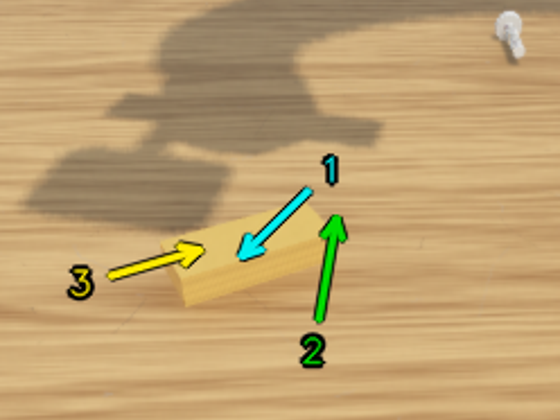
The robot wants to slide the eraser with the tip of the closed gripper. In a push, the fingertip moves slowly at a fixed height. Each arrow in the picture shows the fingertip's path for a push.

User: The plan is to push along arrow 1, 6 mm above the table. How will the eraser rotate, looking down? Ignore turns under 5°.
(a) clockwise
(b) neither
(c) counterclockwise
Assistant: a
